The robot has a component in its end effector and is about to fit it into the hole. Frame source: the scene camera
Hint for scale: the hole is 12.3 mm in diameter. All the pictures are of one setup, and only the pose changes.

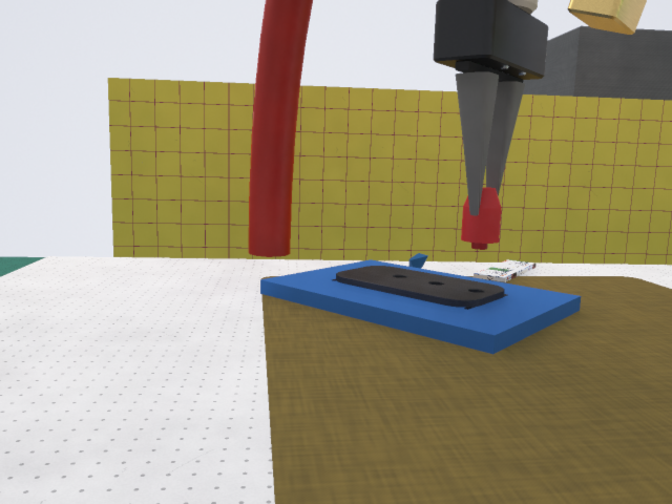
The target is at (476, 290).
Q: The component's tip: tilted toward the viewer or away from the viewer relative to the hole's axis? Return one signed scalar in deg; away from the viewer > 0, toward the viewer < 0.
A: 0
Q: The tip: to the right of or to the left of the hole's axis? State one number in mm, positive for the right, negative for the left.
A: 0
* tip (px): (479, 248)
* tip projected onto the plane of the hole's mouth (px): (476, 290)
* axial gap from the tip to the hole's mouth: 33 mm

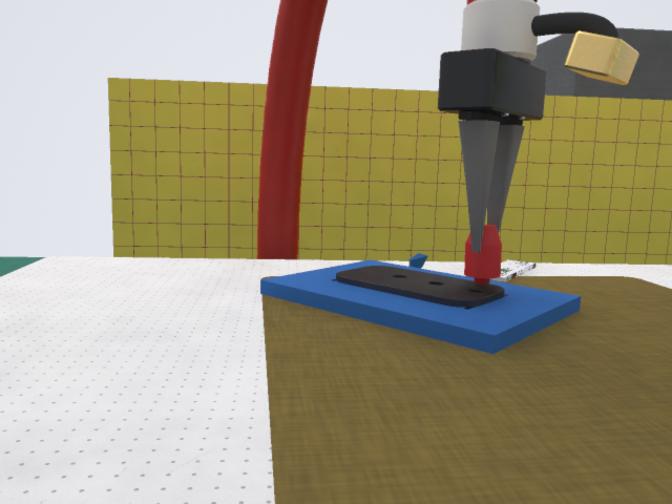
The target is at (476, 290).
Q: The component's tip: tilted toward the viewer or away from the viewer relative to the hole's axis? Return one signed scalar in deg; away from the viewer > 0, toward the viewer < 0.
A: -1
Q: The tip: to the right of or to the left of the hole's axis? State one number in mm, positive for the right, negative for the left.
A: 4
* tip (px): (481, 282)
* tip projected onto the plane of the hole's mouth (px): (481, 285)
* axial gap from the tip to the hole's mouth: 3 mm

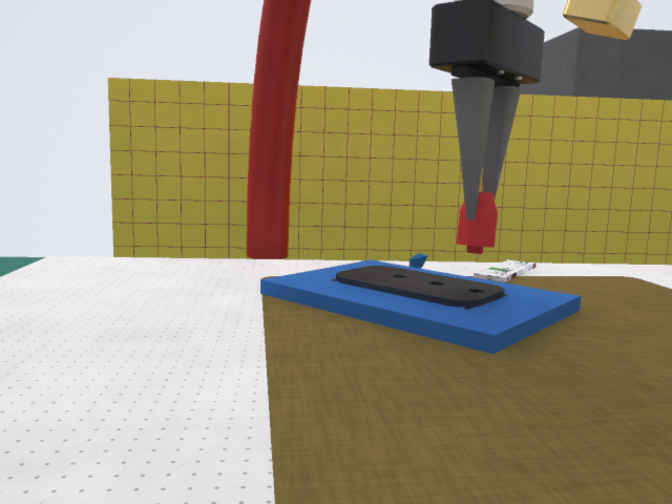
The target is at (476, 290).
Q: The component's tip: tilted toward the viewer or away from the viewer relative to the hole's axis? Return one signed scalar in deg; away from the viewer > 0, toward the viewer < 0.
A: -5
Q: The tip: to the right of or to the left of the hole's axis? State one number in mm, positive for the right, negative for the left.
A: -3
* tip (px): (474, 253)
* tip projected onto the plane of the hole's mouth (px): (471, 291)
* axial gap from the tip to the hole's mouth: 29 mm

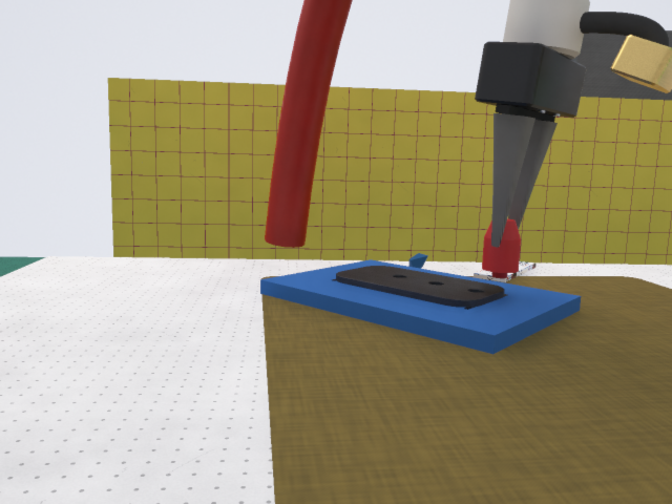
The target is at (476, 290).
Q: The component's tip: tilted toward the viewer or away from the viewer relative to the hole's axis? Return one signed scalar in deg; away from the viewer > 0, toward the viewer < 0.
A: 0
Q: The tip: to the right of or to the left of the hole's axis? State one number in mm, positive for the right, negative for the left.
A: 17
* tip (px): (499, 277)
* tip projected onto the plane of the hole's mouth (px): (498, 286)
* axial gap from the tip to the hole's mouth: 8 mm

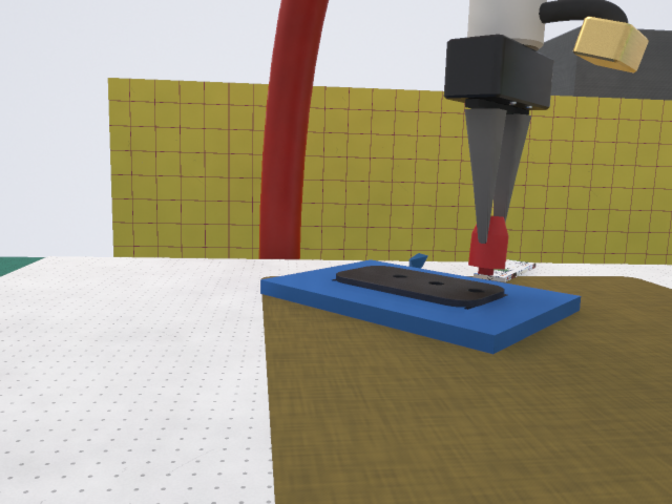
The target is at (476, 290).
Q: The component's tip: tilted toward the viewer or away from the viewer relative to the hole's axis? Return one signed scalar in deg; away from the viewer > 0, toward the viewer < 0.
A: -6
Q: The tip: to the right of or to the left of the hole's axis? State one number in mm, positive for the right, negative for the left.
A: 6
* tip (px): (485, 274)
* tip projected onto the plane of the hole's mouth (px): (484, 287)
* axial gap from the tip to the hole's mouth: 11 mm

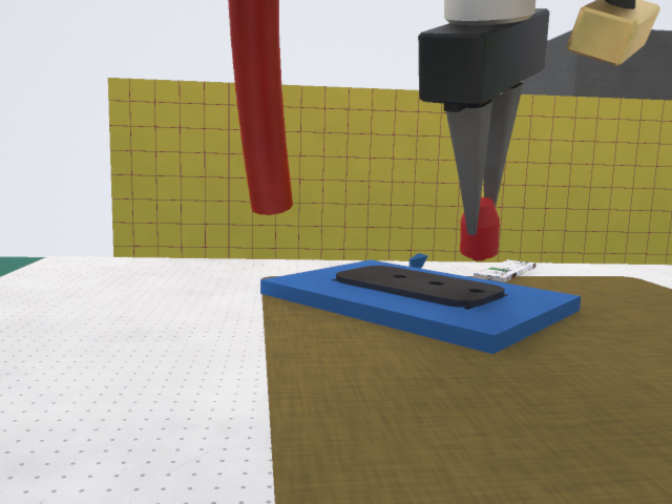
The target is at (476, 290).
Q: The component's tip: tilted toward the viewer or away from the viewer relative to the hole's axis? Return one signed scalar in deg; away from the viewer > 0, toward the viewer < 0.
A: 19
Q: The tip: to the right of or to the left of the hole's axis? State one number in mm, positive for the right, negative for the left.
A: 0
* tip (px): (478, 257)
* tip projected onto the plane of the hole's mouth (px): (476, 290)
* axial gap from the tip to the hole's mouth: 26 mm

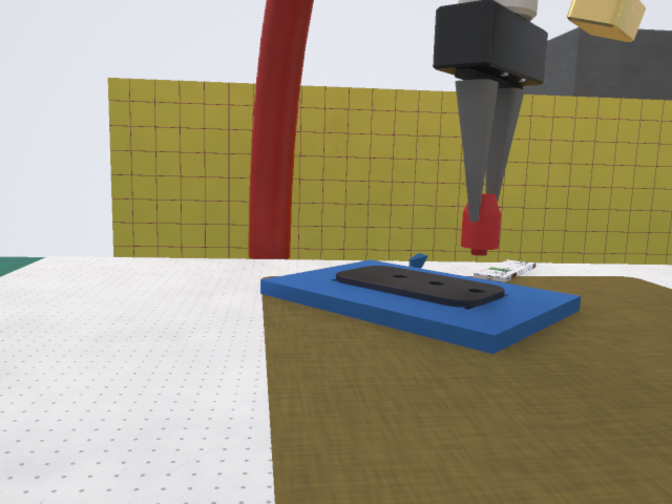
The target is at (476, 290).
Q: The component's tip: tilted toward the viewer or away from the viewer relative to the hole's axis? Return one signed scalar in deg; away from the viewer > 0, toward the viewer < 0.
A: 0
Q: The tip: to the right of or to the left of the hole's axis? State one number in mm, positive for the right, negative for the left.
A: 0
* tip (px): (478, 254)
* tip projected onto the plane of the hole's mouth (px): (476, 290)
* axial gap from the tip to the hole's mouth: 28 mm

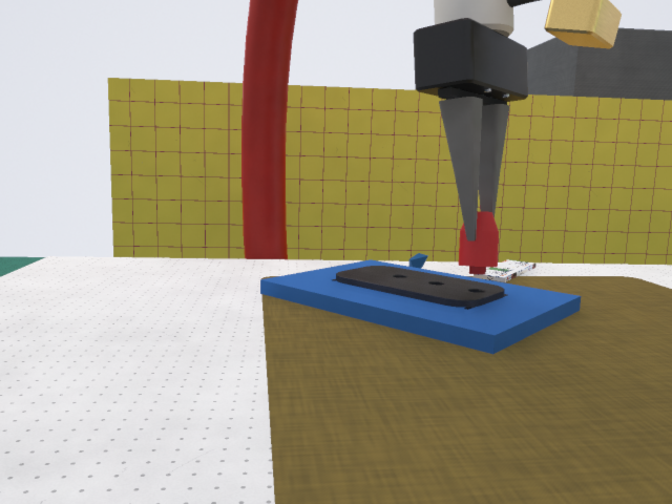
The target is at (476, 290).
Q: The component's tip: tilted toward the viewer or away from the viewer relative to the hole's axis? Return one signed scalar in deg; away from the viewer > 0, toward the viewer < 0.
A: -9
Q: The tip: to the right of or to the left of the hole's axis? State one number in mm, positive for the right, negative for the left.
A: 0
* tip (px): (477, 274)
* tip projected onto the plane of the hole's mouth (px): (475, 294)
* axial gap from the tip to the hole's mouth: 16 mm
